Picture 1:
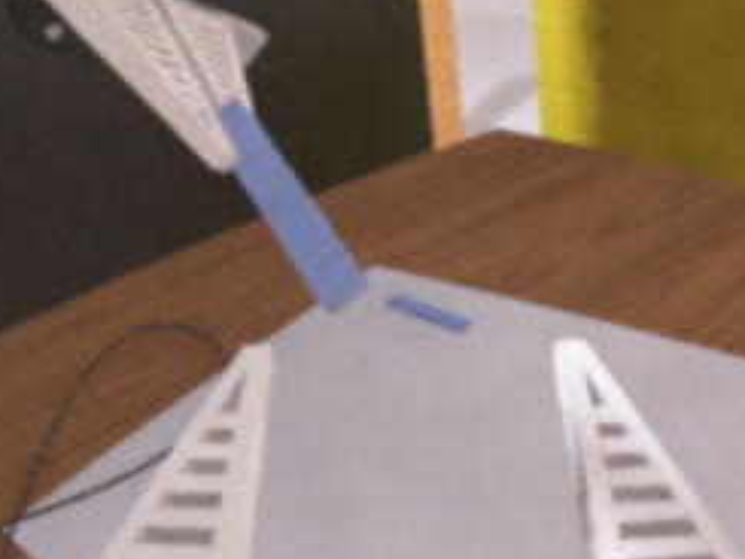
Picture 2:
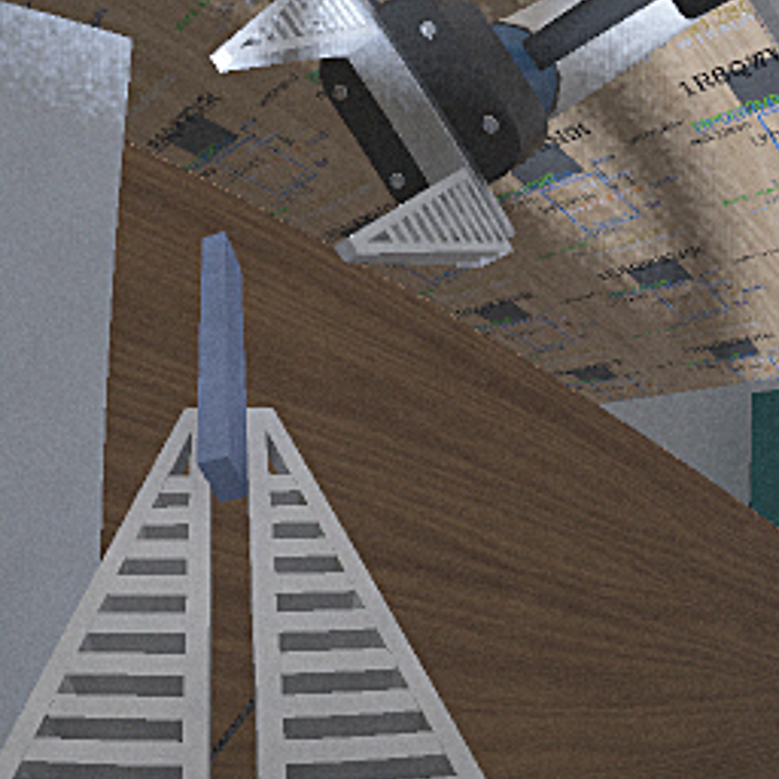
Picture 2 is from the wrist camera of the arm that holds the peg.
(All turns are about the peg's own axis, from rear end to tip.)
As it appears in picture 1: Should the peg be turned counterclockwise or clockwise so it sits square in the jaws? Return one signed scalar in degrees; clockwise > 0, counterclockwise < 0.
-19.0
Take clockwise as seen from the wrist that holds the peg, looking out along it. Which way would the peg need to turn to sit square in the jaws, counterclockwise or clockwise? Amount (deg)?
clockwise, 19.0°
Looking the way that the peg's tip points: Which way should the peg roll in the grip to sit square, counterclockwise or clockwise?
clockwise
